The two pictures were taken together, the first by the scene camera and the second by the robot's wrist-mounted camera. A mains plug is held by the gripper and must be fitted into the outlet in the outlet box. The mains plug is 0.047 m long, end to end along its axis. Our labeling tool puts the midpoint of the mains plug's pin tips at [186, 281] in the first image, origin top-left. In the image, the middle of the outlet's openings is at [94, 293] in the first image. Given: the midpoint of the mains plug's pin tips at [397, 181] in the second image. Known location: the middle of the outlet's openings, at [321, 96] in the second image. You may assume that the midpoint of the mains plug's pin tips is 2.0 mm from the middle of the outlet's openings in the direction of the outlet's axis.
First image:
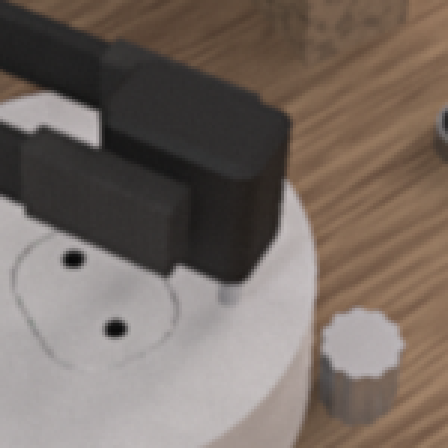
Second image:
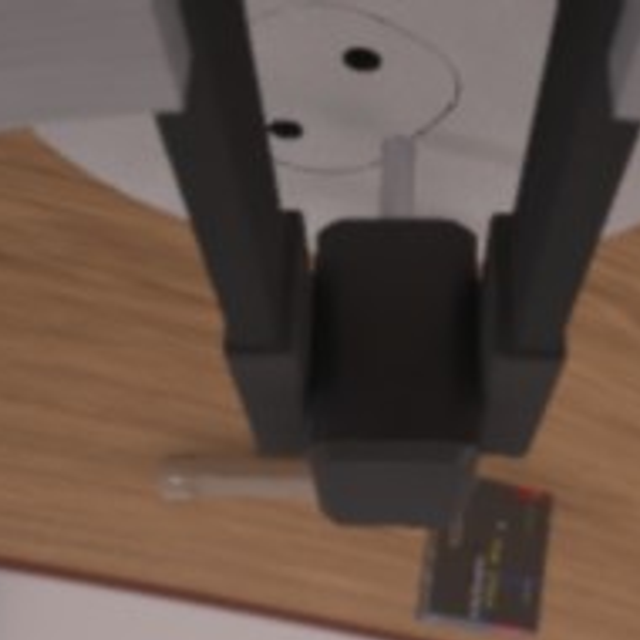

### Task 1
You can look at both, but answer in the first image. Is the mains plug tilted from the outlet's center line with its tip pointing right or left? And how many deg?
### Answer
4.4° left
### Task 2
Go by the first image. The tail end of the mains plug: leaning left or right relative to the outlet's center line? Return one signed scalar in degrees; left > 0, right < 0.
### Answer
-4.4
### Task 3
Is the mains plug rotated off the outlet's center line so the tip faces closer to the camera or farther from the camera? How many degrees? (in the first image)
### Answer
5.3° closer
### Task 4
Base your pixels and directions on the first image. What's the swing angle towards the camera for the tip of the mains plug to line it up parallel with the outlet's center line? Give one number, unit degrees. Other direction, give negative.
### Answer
-5.3
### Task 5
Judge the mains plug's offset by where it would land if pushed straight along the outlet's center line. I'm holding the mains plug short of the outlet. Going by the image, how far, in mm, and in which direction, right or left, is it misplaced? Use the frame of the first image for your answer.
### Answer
18 mm, right
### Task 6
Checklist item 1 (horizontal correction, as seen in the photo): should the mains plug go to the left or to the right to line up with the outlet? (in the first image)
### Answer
Left
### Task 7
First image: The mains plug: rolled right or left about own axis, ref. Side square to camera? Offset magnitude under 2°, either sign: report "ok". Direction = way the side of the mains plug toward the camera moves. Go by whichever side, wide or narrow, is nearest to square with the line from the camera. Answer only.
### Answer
left
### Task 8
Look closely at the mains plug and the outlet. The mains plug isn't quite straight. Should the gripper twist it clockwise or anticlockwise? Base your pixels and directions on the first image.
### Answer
clockwise
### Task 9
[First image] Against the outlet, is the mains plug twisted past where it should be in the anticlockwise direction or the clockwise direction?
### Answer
anticlockwise
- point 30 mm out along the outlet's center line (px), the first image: [81, 203]
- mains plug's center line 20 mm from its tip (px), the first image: [190, 213]
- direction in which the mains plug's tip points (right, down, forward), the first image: [-0.07, 0.67, 0.74]
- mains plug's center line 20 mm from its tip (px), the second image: [395, 304]
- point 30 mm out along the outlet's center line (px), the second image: [280, 291]
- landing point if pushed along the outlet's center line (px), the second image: [399, 170]
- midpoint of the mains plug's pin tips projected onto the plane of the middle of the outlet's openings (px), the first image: [186, 286]
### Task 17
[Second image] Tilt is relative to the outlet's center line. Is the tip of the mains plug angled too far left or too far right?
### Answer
Too far left
